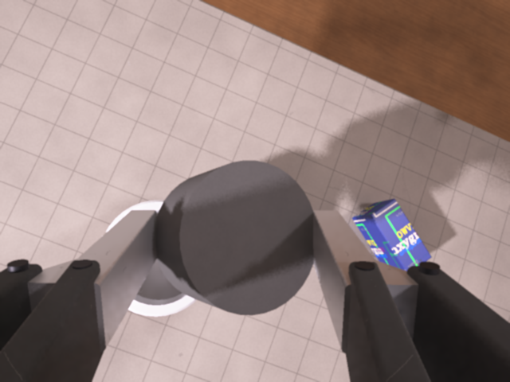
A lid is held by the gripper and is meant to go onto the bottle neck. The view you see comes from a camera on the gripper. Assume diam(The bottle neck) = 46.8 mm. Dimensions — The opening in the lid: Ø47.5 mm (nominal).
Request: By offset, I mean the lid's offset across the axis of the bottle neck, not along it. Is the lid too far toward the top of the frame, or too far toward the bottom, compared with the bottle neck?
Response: Too far toward the top
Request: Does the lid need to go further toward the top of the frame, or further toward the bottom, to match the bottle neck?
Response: Further toward the bottom
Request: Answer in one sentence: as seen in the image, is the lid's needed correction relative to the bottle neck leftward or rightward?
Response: Its needed correction is leftward.
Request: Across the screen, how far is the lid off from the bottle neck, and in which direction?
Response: 23 mm to the right
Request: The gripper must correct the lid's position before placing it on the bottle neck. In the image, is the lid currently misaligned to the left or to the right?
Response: To the right
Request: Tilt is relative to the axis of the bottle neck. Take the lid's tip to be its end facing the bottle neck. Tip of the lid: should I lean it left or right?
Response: Right.
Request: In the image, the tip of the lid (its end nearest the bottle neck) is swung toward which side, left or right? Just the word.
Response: left
